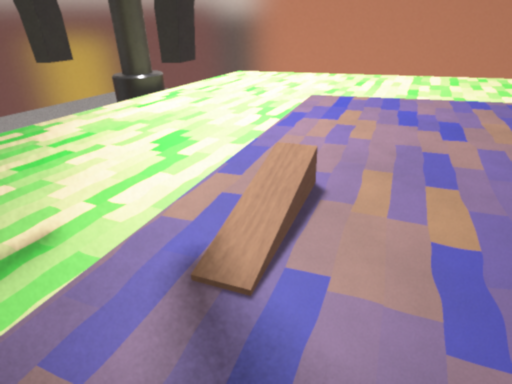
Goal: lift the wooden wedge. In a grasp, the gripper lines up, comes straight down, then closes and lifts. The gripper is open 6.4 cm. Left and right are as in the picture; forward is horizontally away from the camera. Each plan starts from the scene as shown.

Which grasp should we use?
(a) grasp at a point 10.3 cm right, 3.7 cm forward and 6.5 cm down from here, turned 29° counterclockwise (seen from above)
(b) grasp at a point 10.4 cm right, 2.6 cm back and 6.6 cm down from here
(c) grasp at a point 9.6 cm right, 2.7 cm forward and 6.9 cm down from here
(c)
